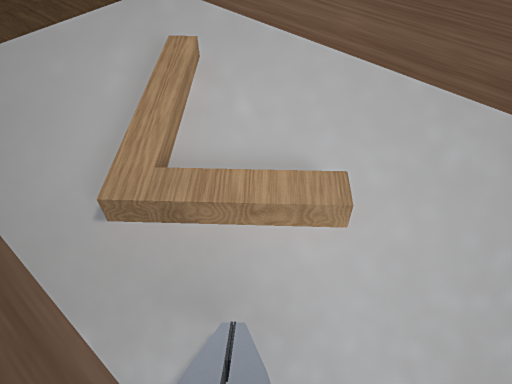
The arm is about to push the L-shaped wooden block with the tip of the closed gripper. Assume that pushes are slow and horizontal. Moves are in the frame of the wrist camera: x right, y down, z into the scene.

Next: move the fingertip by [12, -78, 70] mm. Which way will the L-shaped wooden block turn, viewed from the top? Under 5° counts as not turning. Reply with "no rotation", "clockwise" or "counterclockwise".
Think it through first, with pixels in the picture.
The push goes from [233, 331] to [262, 143].
In the picture, it goes mostly up.
The center of mass is at [189, 136].
The push's line passes right of the center of mass.
Pushing up, right of the center of mass, turns it counterclockwise.
Answer: counterclockwise
